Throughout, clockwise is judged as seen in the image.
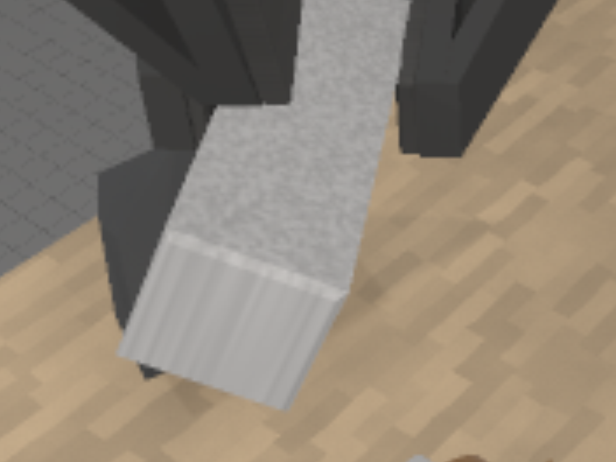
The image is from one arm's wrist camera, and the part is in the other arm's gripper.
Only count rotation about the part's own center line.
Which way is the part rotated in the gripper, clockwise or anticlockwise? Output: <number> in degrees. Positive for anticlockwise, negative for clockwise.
-24

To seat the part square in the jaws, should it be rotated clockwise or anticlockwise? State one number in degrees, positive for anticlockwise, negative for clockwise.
24

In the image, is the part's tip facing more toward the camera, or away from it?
Toward
